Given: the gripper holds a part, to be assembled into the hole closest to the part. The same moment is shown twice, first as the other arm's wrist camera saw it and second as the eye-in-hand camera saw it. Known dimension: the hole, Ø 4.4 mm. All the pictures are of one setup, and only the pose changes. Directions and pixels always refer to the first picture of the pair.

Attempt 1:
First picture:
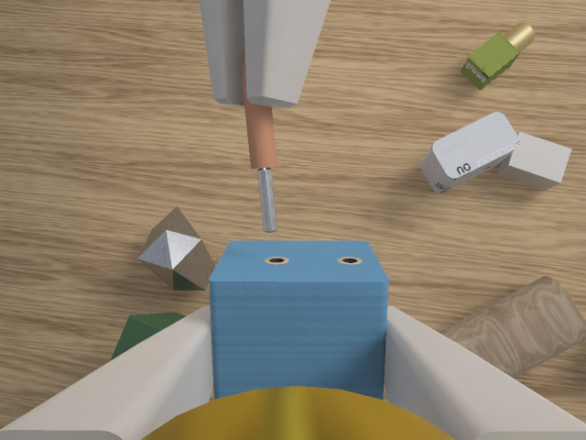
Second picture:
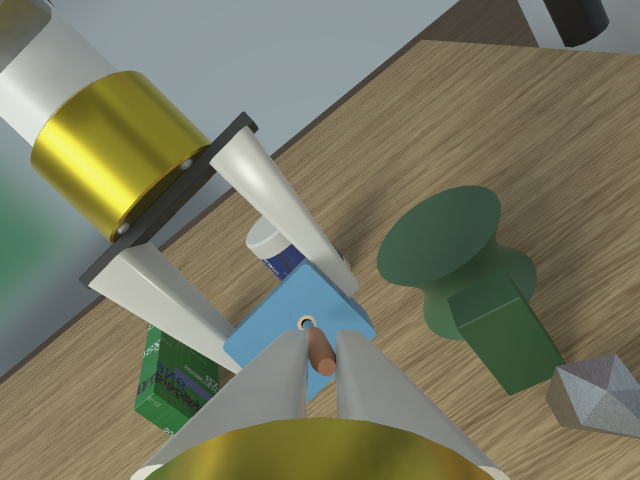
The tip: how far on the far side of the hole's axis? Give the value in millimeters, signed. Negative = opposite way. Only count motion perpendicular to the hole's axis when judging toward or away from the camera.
-0.5
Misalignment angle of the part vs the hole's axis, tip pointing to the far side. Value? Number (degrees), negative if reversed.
-5.8
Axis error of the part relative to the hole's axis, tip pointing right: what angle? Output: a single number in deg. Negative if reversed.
5.1
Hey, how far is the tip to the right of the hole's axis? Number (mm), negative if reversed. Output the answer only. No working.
-1.6

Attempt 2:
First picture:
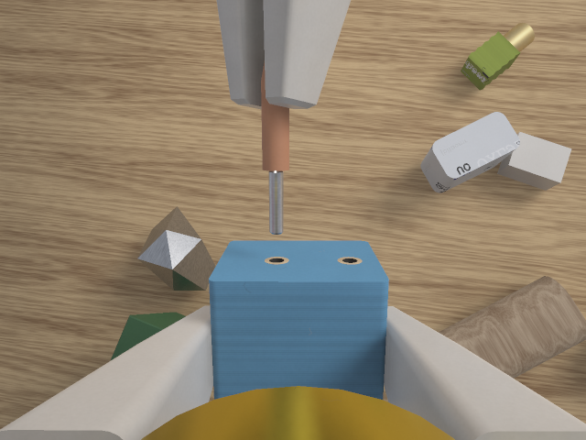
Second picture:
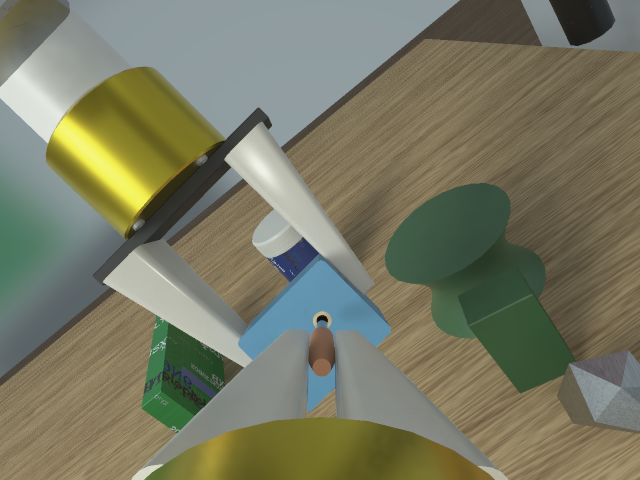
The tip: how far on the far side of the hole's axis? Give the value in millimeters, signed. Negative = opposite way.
0.0
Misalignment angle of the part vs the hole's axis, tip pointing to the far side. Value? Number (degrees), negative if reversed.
0.0
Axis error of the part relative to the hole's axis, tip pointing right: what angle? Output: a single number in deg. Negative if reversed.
0.0
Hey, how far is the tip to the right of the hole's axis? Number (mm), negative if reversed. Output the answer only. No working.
0.0
